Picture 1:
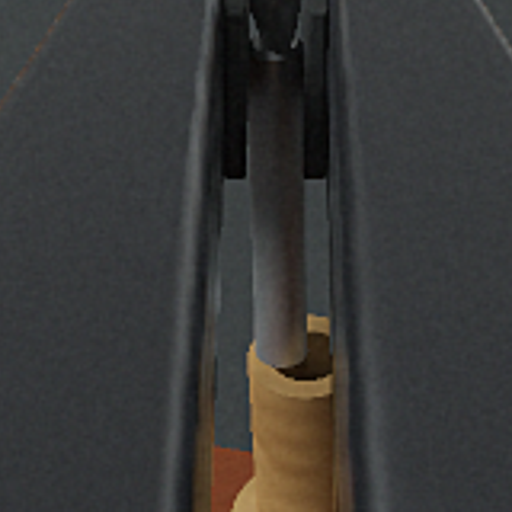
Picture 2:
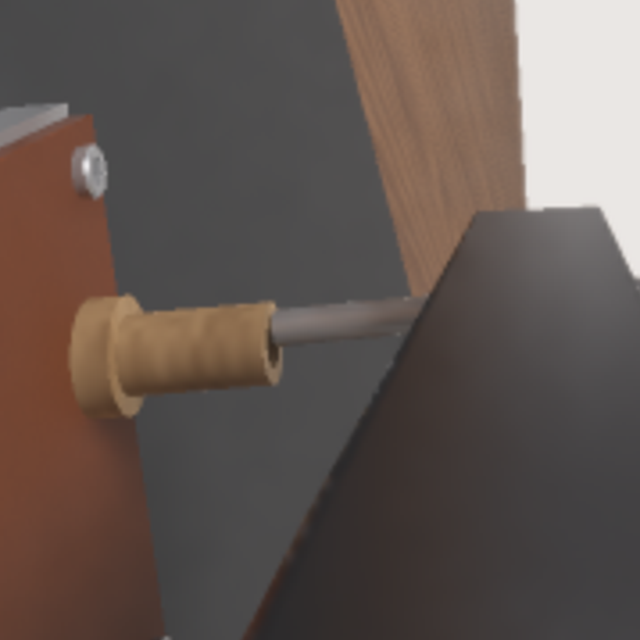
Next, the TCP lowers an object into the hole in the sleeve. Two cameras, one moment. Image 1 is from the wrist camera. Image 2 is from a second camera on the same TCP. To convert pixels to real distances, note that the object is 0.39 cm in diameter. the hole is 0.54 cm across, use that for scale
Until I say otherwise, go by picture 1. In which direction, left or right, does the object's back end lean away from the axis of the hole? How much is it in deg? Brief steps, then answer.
Leading end at (281, 354)
20 mm back along its center line: (276, 120)
If it were straight, that would be at (270, 128)
The difference has a component of 6.2 px right
At about 14.19 px/mm, that's 6.2 / 14.19 = 0.4 mm
Its back end leans asin(0.4 / 20) = 1° that way, so its leading end points left
=> 1° right
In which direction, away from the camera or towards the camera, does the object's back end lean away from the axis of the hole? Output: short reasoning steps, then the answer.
Leading end at (281, 354)
20 mm back along its center line: (276, 120)
If it were straight, that would be at (270, 128)
The difference has a component of 8.4 px away from the camera
At about 8.41 px/mm, that's 8.4 / 8.41 = 1.0 mm
Its back end leans asin(1.0 / 20) = 3° that way, so its leading end points towards the camera
=> away
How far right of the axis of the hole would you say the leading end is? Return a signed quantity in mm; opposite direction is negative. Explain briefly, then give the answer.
Leading end at (281, 354), hole at (307, 355)
Gap along the axis ≈ 0.2 mm
Pushed straight in, it lands at (281, 357)
Its miss has a component of 25.4 px left
Scale that way ≈ 13.53 px/mm
Offset = 25.4 / 13.53 = 1.9 mm
=> -1.9
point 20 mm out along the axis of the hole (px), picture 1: (297, 130)
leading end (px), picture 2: (272, 328)
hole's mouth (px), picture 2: (272, 343)
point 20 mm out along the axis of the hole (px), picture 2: (458, 327)
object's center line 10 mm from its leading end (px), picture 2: (365, 319)
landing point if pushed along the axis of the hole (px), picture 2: (269, 328)
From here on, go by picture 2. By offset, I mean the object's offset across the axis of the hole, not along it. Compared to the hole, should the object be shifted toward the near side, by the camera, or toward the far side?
Toward the far side, 1.1 mm.
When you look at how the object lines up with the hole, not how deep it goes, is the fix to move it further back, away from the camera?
Yes
